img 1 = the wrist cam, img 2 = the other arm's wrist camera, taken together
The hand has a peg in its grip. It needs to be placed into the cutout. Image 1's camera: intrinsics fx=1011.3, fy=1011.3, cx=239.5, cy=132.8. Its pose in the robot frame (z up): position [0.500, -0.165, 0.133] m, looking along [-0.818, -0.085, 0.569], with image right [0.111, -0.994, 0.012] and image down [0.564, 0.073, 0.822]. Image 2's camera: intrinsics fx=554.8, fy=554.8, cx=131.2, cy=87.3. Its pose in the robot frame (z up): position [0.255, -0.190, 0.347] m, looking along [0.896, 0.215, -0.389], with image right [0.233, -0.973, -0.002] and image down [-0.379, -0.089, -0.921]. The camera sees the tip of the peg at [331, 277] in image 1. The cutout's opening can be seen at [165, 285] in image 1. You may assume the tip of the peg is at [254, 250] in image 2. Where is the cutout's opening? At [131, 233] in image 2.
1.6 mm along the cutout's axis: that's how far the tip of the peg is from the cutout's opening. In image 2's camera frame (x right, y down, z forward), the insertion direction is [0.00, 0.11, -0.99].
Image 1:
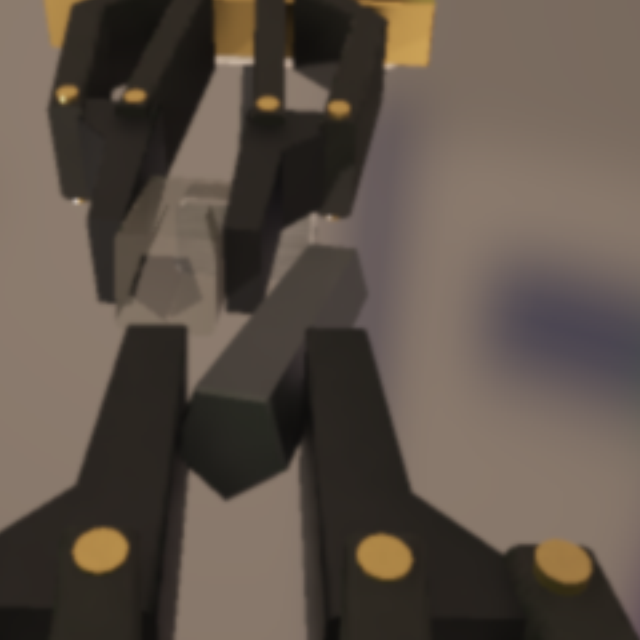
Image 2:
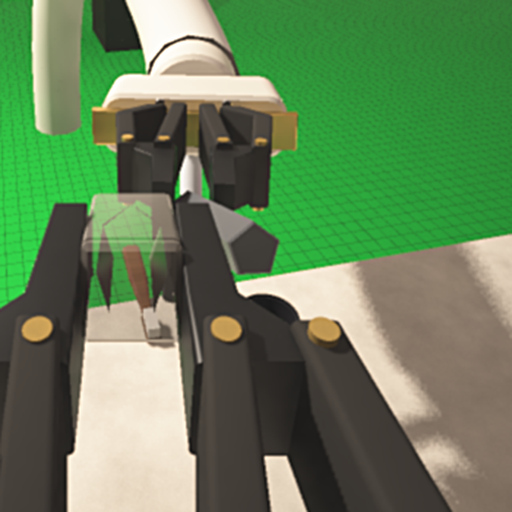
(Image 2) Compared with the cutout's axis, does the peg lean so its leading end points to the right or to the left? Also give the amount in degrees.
right, 10°
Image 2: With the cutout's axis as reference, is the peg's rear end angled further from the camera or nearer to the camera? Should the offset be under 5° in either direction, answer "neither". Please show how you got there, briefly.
Leading end at [254, 250]
20 mm back along its center line: [229, 235]
If it were straight, that would be at [239, 222]
The difference has a component of 9.1 px further from the camera
At about 3.42 px/mm, that's 9.1 / 3.42 = 2.7 mm
Its rear end leans asin(2.7 / 20) = 8° that way, so its leading end points nearer to the camera
Final answer: further
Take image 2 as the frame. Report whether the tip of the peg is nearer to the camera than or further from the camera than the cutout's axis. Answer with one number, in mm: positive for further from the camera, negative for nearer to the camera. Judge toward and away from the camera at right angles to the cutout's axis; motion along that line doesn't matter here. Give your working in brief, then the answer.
Leading end at [254, 250], cutout at [131, 233]
Gap along the axis ≈ 1.6 mm
Pushed straight in, it lands at [256, 253]
Its miss has a component of 52.7 px further from the camera
Scale that way ≈ 3.97 px/mm
Offset = 52.7 / 3.97 = 13.3 mm
Final answer: +13.3
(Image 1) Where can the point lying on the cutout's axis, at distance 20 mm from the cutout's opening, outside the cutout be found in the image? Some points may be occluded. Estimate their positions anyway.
[142, 339]
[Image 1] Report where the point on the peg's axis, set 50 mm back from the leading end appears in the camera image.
[269, 375]
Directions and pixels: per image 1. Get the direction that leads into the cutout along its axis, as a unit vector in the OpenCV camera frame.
[0.12, -0.30, 0.94]
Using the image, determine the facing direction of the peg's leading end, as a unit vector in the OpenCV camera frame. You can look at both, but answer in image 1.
[0.25, -0.12, 0.96]
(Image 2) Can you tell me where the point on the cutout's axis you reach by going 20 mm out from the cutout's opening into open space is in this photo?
[131, 206]
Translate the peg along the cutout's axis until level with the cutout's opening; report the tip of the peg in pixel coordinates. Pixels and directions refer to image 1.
[331, 273]
